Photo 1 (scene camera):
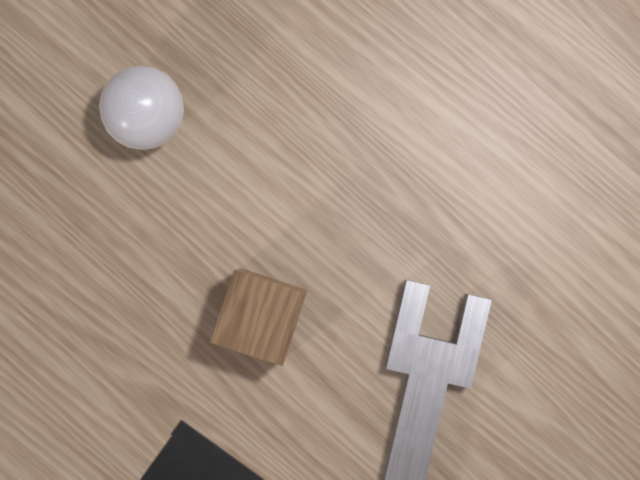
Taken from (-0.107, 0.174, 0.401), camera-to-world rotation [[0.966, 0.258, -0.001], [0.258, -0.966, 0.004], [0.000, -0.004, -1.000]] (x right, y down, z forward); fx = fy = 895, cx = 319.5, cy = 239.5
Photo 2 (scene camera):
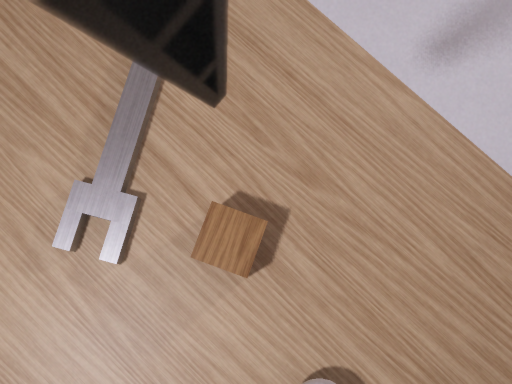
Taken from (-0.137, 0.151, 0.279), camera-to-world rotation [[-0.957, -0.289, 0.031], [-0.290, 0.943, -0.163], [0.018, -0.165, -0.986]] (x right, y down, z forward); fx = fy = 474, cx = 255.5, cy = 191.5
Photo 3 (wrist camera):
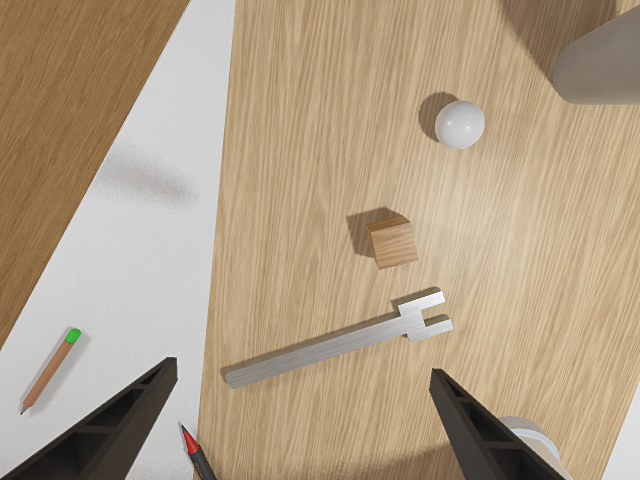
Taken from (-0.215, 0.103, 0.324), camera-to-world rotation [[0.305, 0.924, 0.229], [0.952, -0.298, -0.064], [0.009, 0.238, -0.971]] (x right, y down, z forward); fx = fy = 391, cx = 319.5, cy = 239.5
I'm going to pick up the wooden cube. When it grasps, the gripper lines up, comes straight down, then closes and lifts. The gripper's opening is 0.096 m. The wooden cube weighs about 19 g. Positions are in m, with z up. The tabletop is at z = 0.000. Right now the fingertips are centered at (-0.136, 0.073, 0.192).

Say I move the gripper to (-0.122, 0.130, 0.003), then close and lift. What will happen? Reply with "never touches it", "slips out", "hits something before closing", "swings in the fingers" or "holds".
holds

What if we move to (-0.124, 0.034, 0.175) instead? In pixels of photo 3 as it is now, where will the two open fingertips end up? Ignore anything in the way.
(117, 395) and (338, 404)

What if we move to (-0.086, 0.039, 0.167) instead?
(171, 448) and (372, 455)

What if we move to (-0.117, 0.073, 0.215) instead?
(175, 456) and (463, 467)

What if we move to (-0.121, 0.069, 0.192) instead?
(181, 404) and (428, 414)
